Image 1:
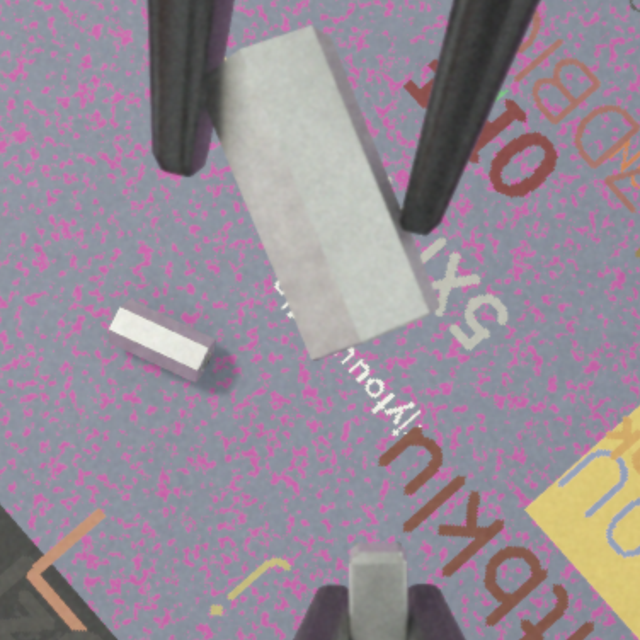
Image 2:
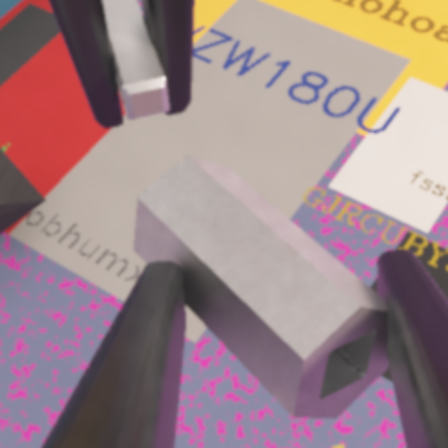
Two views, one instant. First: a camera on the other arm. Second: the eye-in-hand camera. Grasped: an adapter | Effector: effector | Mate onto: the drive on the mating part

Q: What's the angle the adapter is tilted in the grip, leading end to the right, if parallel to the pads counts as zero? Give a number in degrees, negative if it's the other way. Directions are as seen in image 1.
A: 36.3
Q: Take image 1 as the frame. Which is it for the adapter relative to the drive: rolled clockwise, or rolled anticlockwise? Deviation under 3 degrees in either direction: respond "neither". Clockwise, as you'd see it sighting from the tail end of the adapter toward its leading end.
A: Clockwise
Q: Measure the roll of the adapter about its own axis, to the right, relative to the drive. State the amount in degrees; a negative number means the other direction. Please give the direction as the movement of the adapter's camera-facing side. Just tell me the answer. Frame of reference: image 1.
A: -12.9
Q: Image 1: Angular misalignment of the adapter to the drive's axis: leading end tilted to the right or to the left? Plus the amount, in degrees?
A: Right, 21.9 degrees
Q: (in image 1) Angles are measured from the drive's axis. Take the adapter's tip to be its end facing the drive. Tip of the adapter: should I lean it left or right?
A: Left.
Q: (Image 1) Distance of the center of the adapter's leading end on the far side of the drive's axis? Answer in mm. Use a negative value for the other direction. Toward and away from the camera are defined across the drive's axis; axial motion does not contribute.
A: -1.4
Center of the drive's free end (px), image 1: (377, 547)
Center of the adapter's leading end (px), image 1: (378, 334)
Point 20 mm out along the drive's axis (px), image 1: (376, 368)
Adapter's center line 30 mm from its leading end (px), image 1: (269, 71)
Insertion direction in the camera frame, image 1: [0.01, 1.00, 0.08]
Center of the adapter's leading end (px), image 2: (180, 206)
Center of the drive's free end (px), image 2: (147, 102)
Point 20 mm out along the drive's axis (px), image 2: (177, 194)
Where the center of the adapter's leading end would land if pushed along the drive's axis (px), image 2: (144, 95)
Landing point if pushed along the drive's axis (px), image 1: (380, 550)
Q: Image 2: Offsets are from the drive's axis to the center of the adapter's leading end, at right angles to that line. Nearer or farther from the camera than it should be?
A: nearer
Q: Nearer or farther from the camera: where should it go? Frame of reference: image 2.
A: farther
